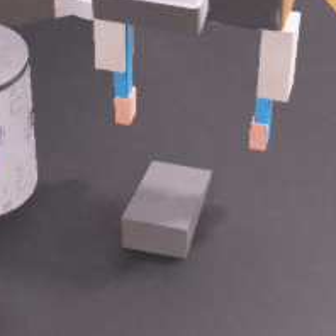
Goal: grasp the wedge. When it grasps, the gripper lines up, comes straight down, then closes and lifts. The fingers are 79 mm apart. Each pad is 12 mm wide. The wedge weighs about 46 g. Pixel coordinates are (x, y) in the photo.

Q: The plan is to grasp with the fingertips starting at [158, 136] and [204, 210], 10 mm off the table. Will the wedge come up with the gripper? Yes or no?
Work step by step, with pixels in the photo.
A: Way in: a finger hits the wedge at [196, 207].
Answer: No
